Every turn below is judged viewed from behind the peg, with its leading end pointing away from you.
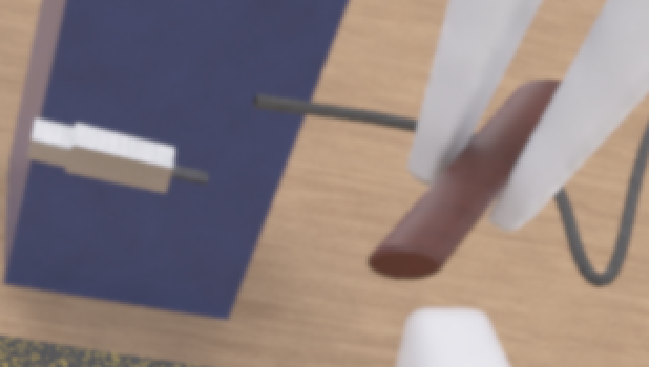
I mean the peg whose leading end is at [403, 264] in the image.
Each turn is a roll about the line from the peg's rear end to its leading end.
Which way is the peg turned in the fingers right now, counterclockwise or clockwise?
Clockwise
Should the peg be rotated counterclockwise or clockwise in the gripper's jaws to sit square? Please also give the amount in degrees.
31° counterclockwise
